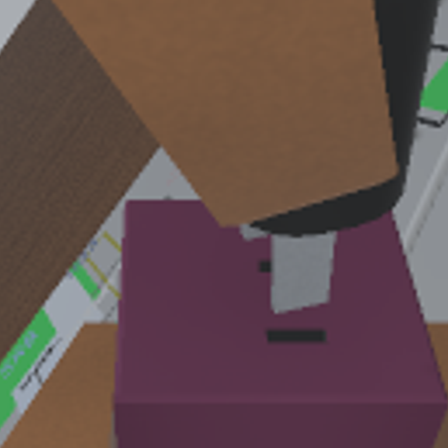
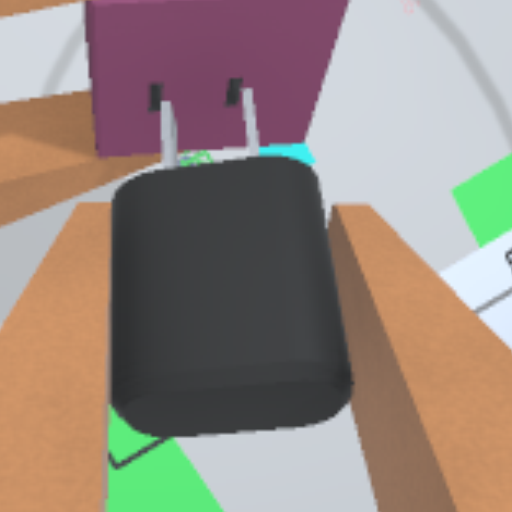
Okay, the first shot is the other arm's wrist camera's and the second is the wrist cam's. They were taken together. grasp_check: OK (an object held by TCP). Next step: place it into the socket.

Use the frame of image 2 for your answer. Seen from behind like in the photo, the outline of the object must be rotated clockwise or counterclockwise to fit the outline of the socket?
clockwise

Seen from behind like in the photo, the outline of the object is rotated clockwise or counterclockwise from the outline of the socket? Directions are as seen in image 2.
counterclockwise

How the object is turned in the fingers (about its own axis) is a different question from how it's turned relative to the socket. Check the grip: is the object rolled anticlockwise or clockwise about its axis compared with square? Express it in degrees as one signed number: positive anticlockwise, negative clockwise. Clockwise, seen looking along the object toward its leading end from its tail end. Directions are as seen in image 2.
+12

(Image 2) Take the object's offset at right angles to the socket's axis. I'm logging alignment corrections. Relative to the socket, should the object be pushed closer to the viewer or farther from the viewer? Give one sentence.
It should be pushed farther from the viewer.

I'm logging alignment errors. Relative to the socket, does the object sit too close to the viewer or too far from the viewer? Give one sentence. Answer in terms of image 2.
It sits too close to the viewer.

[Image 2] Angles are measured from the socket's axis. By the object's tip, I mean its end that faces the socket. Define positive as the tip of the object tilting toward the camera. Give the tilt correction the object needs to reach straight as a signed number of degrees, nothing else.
5

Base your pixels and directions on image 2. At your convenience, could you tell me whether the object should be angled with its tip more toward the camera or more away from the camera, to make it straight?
Toward

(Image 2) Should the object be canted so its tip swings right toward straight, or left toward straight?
Left

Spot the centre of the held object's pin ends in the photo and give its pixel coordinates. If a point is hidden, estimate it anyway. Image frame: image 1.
(282, 267)

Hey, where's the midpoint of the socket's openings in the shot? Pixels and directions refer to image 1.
(291, 299)

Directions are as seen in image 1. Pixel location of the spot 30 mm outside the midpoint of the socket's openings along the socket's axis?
(324, 68)

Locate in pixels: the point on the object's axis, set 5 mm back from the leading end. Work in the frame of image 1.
(284, 237)

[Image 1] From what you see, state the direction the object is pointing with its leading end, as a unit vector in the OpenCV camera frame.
[0.08, 0.60, 0.80]

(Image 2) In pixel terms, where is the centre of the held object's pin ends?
(208, 107)

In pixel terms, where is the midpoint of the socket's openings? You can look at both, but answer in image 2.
(194, 95)

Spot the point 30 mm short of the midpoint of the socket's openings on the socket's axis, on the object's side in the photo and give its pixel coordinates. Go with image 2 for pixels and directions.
(222, 254)

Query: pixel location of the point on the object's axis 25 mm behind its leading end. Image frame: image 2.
(218, 235)

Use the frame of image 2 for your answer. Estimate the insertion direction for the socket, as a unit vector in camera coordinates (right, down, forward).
[-0.10, -0.86, 0.49]

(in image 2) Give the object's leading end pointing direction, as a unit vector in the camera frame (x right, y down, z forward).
[-0.01, -0.83, 0.56]

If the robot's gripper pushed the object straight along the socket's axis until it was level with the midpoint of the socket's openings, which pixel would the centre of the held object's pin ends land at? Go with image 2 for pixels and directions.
(204, 89)

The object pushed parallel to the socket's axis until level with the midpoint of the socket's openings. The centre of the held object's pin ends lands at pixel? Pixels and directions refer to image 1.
(279, 290)

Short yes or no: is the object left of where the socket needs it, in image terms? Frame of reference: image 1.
Yes

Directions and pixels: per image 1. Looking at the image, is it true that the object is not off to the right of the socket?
Yes

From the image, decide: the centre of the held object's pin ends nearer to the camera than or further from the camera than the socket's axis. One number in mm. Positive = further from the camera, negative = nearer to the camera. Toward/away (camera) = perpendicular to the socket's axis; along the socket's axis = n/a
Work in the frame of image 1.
+1.3

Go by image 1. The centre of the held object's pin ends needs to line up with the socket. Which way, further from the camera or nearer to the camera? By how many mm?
1.3 mm nearer
